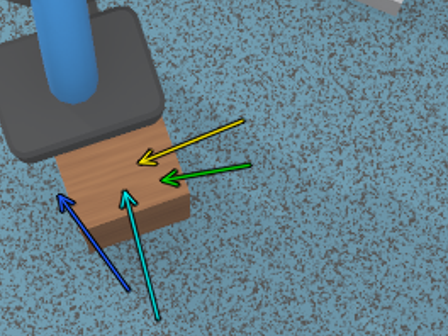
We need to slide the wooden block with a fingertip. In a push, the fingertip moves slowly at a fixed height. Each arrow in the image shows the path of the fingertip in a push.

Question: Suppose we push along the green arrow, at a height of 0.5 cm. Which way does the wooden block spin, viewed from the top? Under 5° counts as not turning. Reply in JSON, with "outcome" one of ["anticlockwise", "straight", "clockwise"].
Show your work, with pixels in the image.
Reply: The push goes from [249, 165] to [162, 180].
In the image, it goes mostly left.
The center of mass is at [121, 176]. Projected to the push's height, it's at [124, 187].
The push's line passes through the center of mass.
Pushing left, through the center of mass, slides it with almost no turn.
Answer: {"outcome": "straight"}
